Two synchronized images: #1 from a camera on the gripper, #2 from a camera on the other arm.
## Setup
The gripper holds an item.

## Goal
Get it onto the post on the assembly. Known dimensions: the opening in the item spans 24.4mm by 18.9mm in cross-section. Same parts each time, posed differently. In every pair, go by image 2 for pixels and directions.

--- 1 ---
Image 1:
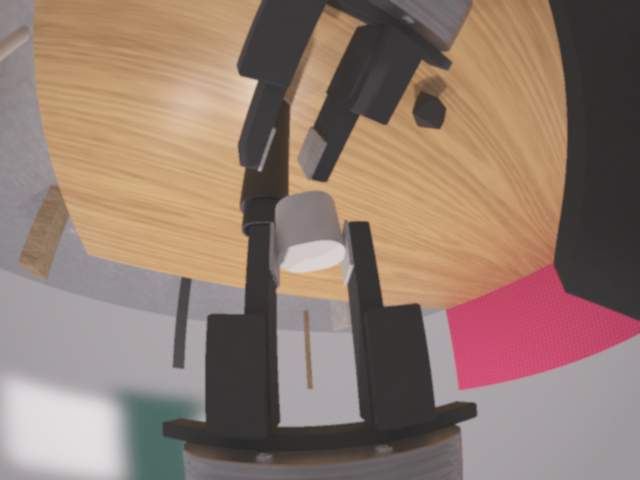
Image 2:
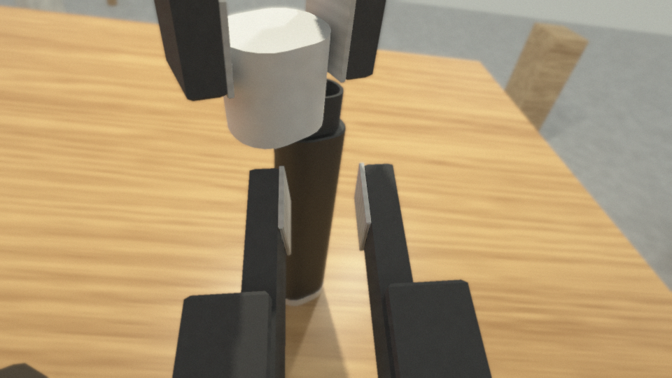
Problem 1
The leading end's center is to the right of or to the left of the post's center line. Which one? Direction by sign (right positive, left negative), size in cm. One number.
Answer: -1.11
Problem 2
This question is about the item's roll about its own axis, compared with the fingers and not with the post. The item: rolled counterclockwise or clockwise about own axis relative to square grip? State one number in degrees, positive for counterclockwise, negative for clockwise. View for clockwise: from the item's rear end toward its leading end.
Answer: +10
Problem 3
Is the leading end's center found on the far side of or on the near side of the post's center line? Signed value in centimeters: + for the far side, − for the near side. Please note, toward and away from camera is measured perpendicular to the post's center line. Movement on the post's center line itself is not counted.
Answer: -3.02
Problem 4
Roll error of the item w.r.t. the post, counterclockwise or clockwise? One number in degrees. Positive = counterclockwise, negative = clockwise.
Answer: +10
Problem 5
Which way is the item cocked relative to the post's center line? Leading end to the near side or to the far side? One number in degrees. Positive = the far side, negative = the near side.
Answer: +7
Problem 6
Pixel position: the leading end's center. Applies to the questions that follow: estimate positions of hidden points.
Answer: (276, 121)
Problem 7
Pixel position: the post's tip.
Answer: (313, 88)
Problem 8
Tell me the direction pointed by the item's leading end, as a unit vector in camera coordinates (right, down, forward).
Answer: [-0.10, 0.68, 0.73]

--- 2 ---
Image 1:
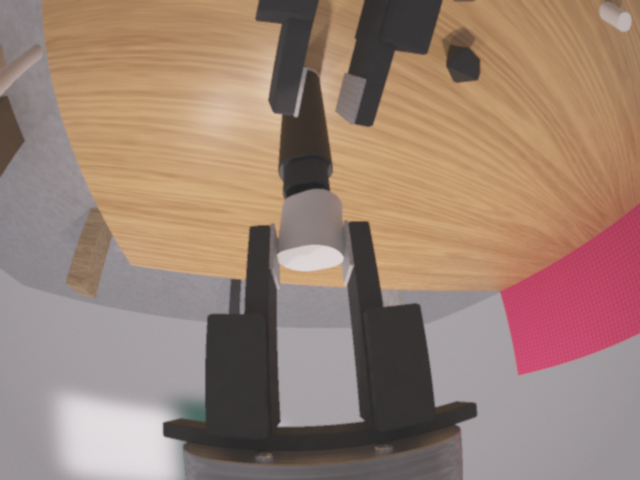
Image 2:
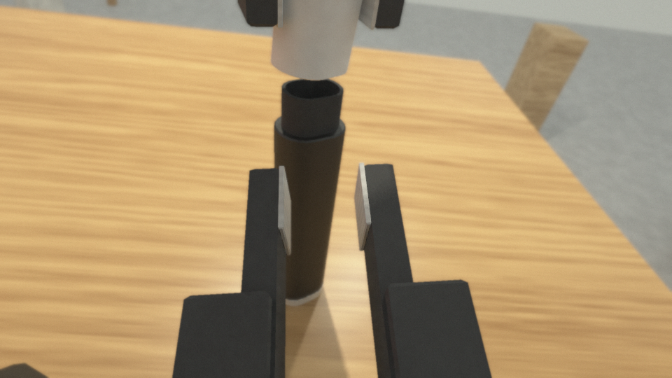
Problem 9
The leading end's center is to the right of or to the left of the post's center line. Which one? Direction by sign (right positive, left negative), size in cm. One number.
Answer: -0.16
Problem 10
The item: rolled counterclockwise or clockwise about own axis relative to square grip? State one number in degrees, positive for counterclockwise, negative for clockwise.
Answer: +29
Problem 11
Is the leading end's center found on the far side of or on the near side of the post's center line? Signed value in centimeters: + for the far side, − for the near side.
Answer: -0.22
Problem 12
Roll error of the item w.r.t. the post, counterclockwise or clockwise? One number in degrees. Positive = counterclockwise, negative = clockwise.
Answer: +17
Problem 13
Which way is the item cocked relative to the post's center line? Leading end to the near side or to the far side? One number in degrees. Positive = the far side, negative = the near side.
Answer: -2
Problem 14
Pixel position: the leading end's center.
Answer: (309, 66)
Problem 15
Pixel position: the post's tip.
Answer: (313, 88)
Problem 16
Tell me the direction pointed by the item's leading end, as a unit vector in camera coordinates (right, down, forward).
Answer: [-0.19, 0.78, 0.60]

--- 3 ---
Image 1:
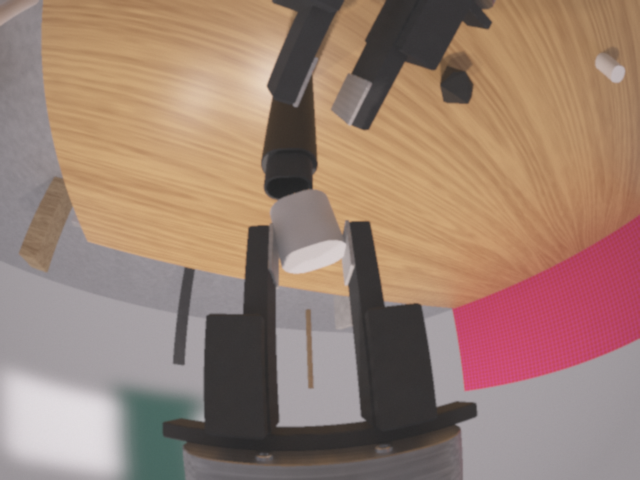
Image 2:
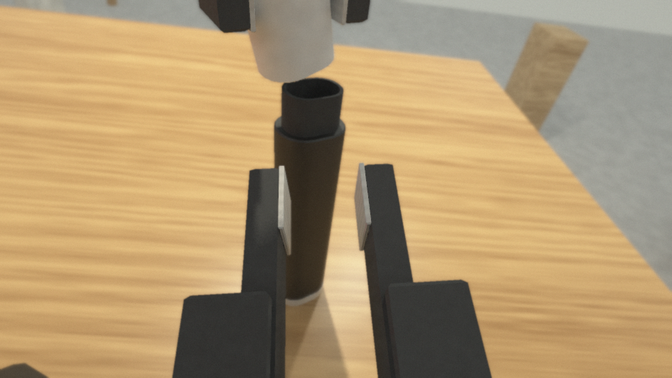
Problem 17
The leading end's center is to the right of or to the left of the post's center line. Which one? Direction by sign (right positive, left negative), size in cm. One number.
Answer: -0.63
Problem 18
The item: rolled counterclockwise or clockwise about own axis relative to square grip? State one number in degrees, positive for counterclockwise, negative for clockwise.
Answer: +10
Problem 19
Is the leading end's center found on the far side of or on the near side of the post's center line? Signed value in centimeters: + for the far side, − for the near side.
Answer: +0.13
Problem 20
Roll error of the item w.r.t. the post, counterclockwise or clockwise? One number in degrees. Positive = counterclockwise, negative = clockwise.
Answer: +10
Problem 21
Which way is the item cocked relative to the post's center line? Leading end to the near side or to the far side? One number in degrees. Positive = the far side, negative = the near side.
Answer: +8
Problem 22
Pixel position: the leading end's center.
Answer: (296, 62)
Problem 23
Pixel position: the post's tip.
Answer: (313, 88)
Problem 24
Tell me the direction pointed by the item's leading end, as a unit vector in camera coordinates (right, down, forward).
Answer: [0.07, 0.66, 0.75]

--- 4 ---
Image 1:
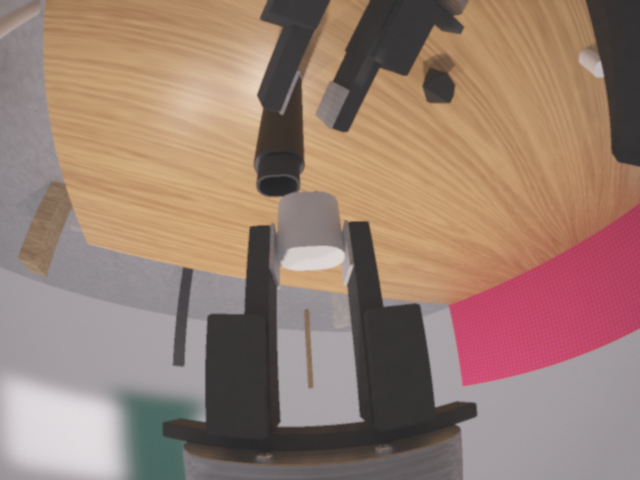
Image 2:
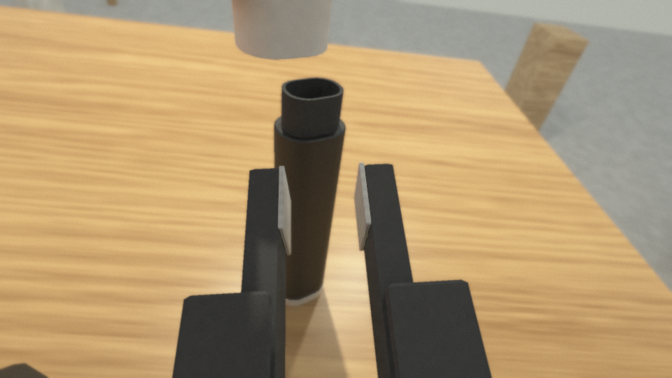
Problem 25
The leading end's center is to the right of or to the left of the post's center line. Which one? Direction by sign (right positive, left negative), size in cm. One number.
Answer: -1.05
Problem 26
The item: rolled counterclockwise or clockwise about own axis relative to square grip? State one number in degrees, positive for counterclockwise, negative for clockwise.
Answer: 0
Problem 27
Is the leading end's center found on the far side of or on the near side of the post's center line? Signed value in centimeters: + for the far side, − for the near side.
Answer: -1.17
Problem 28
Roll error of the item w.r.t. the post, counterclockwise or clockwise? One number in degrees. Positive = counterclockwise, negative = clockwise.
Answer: 0
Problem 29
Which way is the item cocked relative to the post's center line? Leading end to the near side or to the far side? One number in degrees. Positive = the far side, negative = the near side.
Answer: 0
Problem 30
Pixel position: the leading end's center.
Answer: (282, 45)
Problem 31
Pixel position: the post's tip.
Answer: (313, 88)
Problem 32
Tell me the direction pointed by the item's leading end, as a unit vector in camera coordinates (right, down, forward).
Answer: [-0.11, 0.76, 0.64]

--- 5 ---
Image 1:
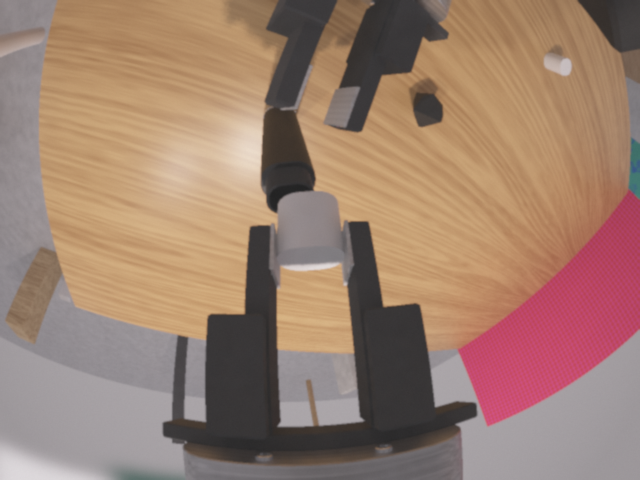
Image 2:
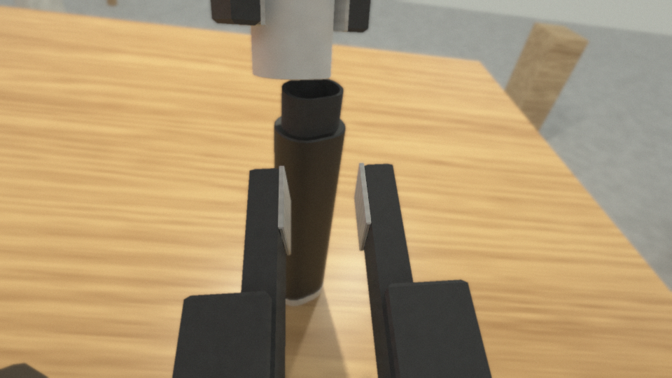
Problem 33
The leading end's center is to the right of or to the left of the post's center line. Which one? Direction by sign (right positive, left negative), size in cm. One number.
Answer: -0.75
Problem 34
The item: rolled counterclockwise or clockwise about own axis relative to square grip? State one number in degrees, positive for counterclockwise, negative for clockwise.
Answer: +5
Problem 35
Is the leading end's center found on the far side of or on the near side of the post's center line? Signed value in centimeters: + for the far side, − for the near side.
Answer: -0.15
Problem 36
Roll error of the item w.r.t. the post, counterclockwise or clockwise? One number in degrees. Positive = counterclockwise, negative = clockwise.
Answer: +5
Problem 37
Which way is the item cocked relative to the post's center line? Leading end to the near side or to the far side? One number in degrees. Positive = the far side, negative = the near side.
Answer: -17
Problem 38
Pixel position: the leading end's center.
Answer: (292, 75)
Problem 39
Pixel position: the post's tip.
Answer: (313, 88)
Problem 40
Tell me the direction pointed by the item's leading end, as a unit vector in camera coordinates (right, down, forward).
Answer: [-0.06, 0.91, 0.40]

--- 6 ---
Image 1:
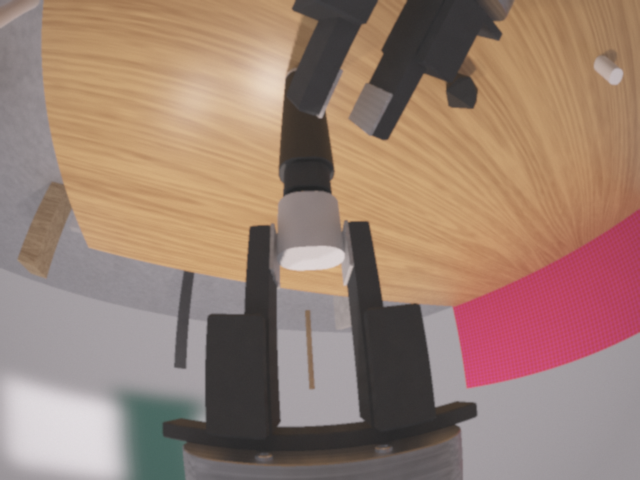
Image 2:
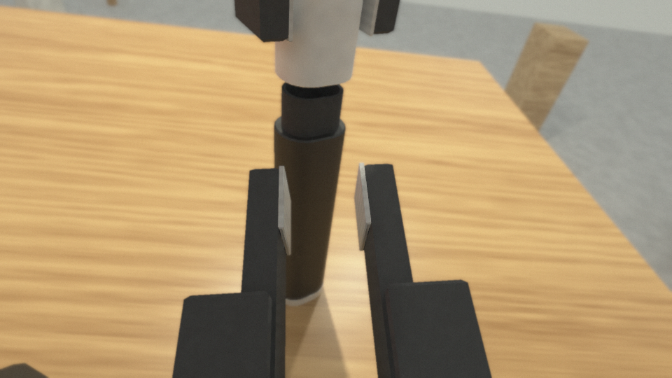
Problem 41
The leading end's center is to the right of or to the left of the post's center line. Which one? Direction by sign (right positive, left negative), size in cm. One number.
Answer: 0.00
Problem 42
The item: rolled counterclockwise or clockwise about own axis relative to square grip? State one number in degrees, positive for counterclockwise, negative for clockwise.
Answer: 0
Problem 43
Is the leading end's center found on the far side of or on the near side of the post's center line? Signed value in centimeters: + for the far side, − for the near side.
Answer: 0.00
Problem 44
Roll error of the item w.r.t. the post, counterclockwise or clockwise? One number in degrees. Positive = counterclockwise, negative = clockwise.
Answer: 0
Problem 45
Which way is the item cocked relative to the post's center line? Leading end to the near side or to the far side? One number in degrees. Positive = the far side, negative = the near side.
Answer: 0
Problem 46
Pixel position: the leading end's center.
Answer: (314, 73)
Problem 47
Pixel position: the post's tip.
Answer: (313, 88)
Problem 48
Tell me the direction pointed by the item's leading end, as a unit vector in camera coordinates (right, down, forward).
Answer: [-0.11, 0.76, 0.64]
